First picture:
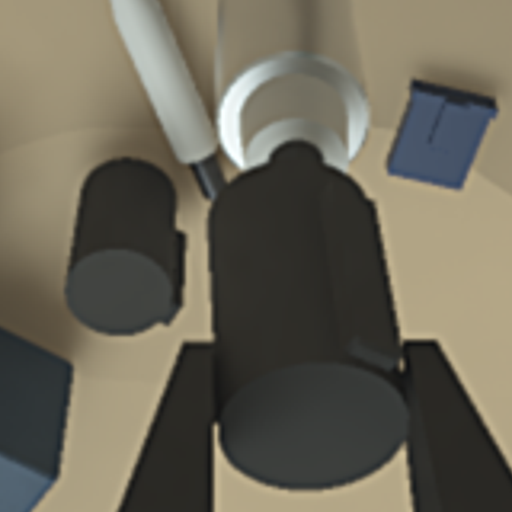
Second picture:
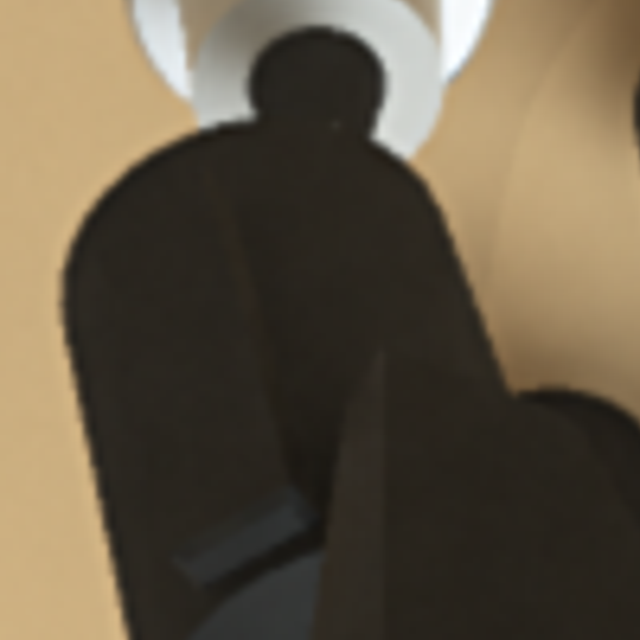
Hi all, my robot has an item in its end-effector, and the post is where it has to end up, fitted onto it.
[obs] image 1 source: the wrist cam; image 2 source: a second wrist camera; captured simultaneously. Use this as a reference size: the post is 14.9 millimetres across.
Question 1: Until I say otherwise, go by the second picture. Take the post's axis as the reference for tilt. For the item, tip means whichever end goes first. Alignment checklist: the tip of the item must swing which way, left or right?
right
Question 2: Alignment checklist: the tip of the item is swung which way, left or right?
left
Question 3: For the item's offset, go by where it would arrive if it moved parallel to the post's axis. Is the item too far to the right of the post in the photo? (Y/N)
N
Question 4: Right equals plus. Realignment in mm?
3.7 mm
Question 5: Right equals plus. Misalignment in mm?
-3.7 mm
